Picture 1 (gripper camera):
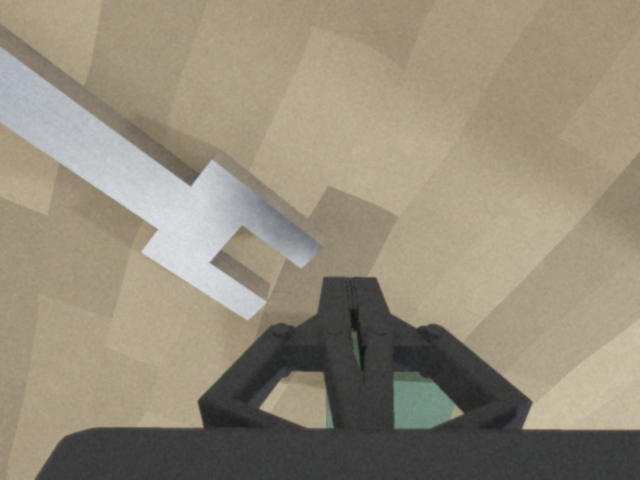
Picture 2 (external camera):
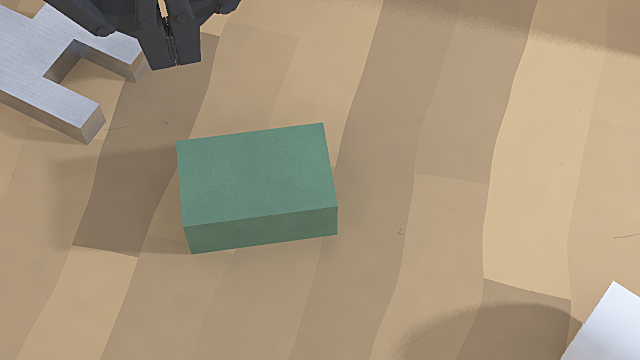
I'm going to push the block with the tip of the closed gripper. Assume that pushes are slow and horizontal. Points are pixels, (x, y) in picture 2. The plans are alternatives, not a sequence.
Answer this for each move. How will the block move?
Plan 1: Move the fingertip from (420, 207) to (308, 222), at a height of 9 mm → It slides, and turns clockwise by about 15° (seen from above).
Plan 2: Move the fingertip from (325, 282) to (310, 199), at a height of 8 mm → It slides, and turns counterclockwise by about 20° (seen from above).
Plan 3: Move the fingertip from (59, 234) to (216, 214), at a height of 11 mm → It slides, and turns counterclockwise by about 10° (seen from above).
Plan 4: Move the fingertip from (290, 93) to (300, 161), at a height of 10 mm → It slides, and turns clockwise by about 15° (seen from above).
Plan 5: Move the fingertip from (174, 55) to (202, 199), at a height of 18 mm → It slides, and turns counterclockwise by about 40° (seen from above).
